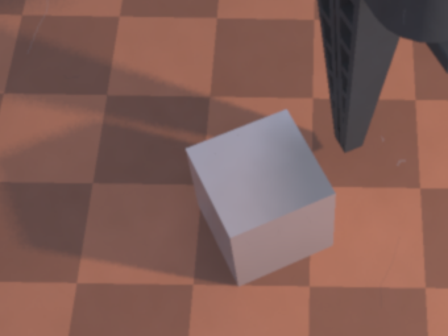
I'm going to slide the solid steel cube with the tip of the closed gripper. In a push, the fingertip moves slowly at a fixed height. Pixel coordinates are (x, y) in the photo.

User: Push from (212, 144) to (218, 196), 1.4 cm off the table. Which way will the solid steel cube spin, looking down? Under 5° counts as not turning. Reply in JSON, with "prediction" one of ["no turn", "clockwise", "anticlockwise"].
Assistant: {"prediction": "anticlockwise"}

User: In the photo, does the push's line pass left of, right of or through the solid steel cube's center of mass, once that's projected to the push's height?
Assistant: Left of it

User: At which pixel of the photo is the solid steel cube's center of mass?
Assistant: (262, 199)
